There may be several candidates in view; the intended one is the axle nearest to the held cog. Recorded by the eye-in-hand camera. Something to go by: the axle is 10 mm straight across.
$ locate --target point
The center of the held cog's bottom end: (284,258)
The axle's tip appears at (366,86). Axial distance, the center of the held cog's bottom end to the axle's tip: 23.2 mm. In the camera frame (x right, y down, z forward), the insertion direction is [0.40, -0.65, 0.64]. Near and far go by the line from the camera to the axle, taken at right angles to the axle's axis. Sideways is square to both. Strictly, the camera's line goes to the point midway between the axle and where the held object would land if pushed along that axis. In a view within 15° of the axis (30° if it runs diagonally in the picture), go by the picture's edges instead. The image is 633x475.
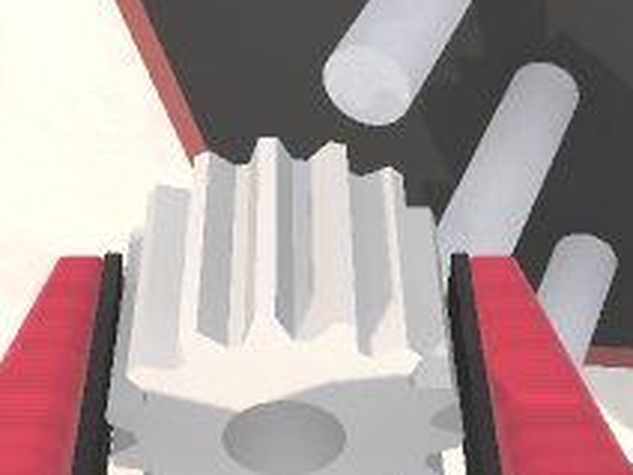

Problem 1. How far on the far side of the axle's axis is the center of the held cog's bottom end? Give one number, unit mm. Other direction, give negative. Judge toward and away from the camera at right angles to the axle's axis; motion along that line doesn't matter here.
4

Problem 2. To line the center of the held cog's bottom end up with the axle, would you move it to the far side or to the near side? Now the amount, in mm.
near side, 4 mm

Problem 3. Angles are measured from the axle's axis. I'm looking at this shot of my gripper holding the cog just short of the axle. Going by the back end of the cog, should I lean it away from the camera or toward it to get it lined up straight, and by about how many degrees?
Away from the camera, 11°

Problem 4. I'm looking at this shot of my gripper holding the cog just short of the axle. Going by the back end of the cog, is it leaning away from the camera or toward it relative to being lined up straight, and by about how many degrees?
Toward the camera, 11°

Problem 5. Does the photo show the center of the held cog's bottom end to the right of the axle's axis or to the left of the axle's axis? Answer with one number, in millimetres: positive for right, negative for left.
2

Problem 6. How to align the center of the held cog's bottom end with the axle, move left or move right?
left

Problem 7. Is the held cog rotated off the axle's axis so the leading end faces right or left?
left

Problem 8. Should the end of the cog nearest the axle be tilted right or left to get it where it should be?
right
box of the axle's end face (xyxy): [323, 46, 410, 124]
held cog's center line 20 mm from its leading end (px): (284,422)
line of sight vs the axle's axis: 41 deg
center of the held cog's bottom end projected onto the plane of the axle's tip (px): (370,120)
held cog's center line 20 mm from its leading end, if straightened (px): (191,409)
